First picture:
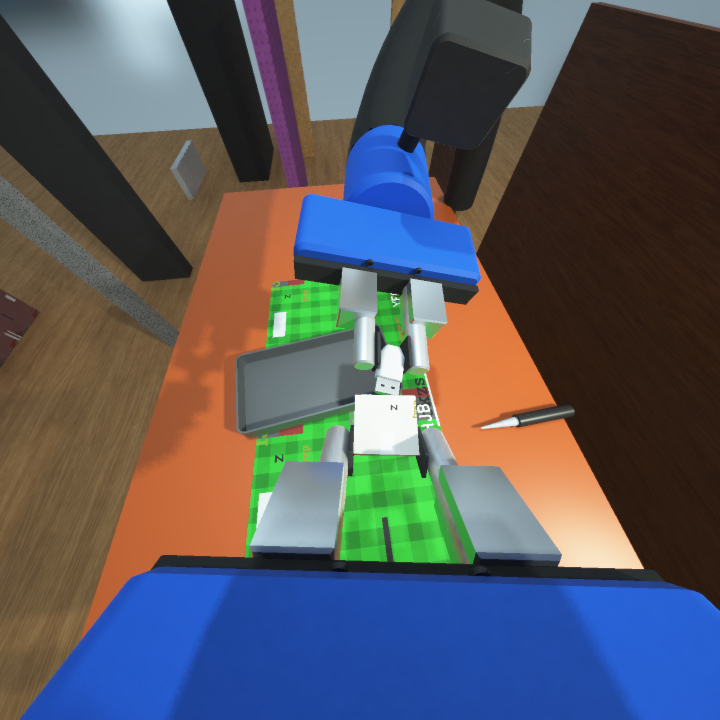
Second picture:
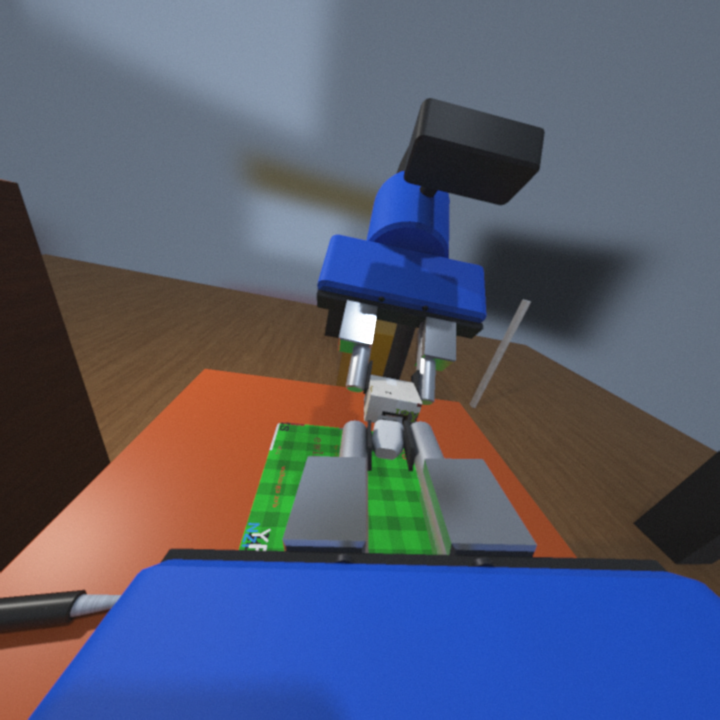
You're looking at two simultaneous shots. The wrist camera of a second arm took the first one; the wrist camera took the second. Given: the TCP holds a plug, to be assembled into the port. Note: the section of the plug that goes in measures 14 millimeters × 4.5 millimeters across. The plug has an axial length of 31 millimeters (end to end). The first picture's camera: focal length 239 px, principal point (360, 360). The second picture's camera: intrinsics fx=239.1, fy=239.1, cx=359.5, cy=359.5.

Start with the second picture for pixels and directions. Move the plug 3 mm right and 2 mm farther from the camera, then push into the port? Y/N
No. Tilt the plug's tail end 9° right and 4° farther from the camera, pivoting on its tip. Twist it 10° clockwise, as seen from its tail end. Then make that move, and guide it straight in.
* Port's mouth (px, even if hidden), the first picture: (380, 400)
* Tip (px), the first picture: (385, 394)
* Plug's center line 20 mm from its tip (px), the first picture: (390, 363)
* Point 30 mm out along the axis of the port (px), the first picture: (379, 354)
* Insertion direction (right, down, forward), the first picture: [-0.02, 0.92, -0.40]
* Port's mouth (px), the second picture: (394, 417)
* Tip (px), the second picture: (389, 419)
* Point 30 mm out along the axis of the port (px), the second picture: (401, 452)
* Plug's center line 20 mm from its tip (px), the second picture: (387, 439)
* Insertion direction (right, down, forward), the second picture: [0.02, -0.34, 0.94]
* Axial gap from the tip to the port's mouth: 4 mm
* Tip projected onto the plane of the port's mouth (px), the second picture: (389, 416)
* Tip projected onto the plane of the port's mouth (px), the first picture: (385, 400)
